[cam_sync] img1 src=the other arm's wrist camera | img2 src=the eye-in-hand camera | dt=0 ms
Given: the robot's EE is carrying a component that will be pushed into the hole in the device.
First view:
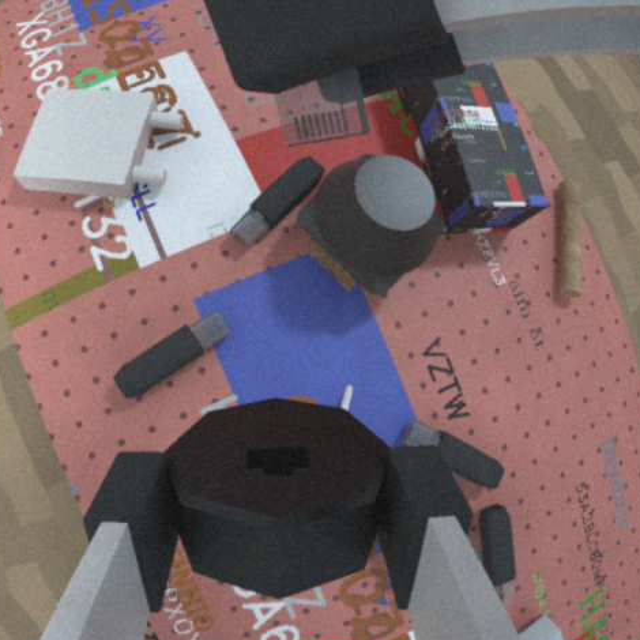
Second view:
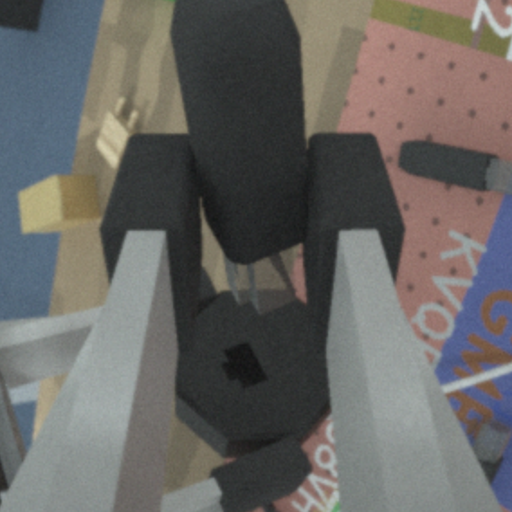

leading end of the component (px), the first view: x=326, y=139
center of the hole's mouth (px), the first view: x=278, y=457
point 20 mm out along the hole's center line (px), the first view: x=275, y=359
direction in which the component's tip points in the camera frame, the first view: [0.23, 0.82, 0.53]
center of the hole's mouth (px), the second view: x=245, y=364
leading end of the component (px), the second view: x=263, y=284
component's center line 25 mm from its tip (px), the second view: x=250, y=178
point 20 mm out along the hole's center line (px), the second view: x=253, y=329
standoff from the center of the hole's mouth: 56.0 mm
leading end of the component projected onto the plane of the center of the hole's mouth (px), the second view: x=238, y=400
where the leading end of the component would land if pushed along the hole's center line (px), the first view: x=323, y=474
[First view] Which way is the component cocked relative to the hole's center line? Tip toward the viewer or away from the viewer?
away
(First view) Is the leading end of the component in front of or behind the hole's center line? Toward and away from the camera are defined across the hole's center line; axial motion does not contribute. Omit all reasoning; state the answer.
in front
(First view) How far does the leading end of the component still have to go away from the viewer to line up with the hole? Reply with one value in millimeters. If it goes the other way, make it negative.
5.5
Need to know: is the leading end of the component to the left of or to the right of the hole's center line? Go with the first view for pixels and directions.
right
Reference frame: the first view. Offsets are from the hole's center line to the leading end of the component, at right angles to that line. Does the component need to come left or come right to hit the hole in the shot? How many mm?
Left, 8.5 mm
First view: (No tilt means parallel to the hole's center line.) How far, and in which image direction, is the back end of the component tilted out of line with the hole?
10° to the left
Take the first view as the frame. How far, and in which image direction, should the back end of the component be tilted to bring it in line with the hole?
10° to the right
